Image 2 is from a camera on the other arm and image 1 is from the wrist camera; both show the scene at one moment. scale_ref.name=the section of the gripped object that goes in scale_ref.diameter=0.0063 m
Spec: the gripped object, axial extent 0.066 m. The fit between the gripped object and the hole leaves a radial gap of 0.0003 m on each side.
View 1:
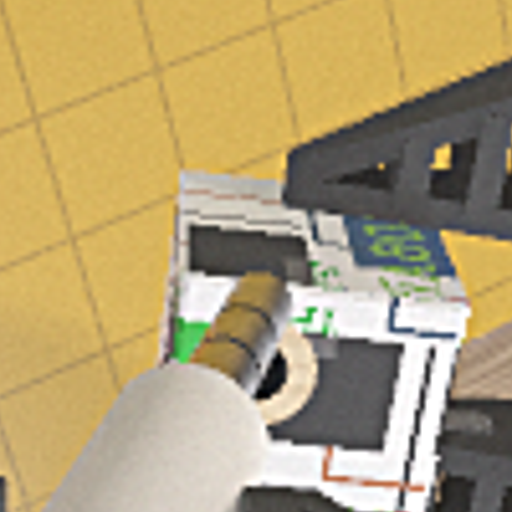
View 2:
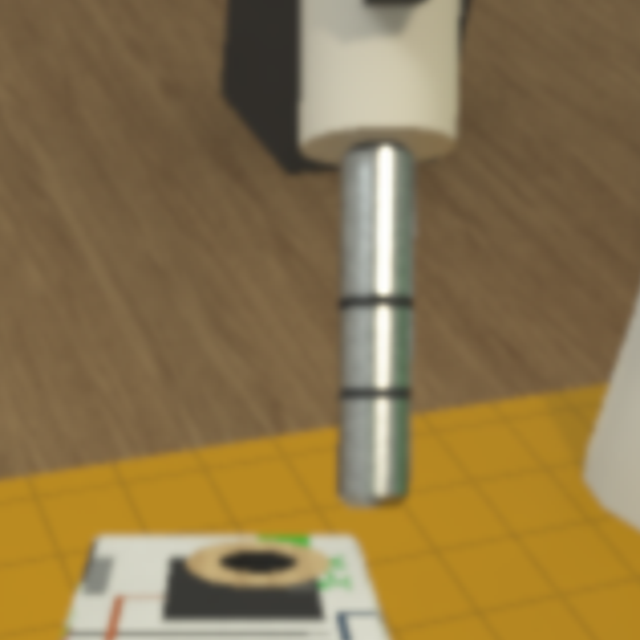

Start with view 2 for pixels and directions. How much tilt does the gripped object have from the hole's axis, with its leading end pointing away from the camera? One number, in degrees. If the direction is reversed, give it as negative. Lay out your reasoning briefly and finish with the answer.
If it were straight, the gripped object would be seen about 75° from end-on
It's seen about 89° from end-on
Its back end leans 89 - 75 = 14° farther from the camera, so its leading end points closer to the camera
Answer: -14
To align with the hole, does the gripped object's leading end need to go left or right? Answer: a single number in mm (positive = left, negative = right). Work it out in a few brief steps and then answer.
Leading end at (372, 506), hole at (258, 562)
Gap along the axis ≈ 4.8 mm
Pushed straight in, it lands at (370, 559)
Its miss has a component of 112.0 px right
Scale that way ≈ 11.34 px/mm
Offset = 112.0 / 11.34 = 9.9 mm
Answer: 9.9
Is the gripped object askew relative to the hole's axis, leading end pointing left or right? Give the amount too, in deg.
1° right
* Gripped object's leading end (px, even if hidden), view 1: (262, 300)
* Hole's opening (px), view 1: (253, 371)
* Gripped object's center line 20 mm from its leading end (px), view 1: (216, 386)
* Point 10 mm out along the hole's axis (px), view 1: (259, 417)
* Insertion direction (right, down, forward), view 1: [0.01, -0.42, 0.91]
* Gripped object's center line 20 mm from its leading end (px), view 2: (376, 269)
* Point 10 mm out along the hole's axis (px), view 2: (259, 449)
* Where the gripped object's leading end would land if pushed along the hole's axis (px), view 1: (260, 280)
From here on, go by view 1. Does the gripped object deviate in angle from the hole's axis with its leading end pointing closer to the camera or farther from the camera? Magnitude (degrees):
3° farther
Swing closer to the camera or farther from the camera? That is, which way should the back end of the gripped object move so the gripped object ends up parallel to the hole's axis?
Farther
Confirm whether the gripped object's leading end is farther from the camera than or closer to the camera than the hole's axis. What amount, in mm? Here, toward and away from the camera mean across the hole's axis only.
9.8 mm closer
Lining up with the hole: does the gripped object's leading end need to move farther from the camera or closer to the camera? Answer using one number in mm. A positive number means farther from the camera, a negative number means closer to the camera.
9.8
